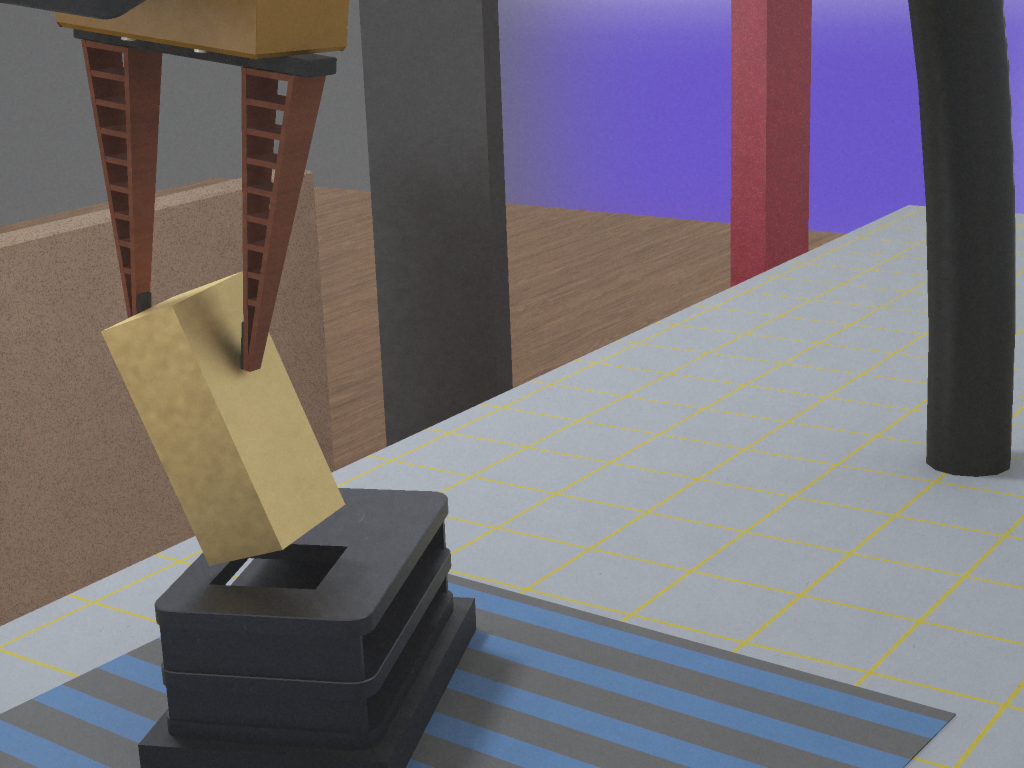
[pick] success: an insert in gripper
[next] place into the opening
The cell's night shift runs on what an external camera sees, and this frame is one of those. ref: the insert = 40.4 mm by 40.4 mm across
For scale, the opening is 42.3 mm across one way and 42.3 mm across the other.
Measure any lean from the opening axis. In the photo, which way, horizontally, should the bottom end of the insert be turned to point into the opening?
Left
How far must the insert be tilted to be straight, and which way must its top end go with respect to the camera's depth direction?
9 degrees, top end toward the camera
